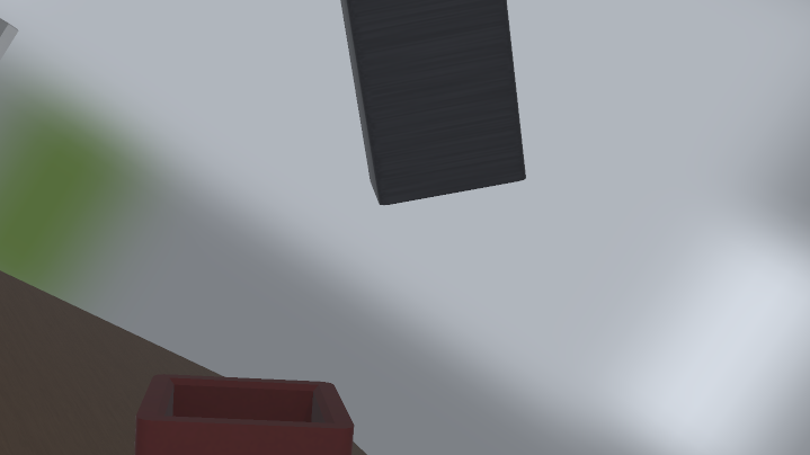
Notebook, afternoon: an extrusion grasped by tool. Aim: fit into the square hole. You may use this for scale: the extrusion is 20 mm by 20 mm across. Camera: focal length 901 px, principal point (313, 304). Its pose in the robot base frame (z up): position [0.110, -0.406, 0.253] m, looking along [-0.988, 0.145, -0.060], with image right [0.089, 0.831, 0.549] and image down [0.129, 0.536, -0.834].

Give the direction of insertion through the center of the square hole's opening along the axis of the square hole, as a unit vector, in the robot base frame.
[0.00, 0.49, -0.87]
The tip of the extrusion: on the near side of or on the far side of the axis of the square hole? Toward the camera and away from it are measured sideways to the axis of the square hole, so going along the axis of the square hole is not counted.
far side
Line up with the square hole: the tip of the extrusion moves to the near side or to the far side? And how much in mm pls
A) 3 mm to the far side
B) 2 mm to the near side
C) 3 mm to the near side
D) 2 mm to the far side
C
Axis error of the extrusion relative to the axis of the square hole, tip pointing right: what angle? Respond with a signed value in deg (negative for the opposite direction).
14
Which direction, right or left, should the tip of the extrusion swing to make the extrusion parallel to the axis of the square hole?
left
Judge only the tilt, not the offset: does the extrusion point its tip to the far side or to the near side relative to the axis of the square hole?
far side
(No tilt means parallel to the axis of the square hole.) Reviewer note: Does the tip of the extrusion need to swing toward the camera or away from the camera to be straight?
The tip needs to swing 12° toward the camera.
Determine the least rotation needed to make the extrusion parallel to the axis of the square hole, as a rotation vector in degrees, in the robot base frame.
[-15, -8, -5]
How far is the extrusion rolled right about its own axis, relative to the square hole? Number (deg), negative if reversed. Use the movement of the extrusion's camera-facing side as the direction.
-5
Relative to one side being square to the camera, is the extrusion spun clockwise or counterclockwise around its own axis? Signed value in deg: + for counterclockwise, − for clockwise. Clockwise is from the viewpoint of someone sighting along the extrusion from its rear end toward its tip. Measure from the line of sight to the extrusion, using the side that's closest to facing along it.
7
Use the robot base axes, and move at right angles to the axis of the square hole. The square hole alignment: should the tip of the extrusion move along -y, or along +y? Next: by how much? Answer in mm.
-y, 23 mm
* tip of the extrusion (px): (442, 179)
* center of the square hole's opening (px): (245, 398)
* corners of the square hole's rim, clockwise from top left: (174, 379), (313, 385), (327, 421), (163, 414)
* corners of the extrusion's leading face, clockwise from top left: (369, 179), (497, 156), (528, 179), (380, 206)
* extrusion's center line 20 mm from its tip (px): (423, 37)
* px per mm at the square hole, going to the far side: 1.7
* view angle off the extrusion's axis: 78°
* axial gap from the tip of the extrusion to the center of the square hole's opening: 34 mm
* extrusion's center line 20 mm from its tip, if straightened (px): (454, 37)
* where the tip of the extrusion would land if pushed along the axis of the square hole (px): (423, 406)
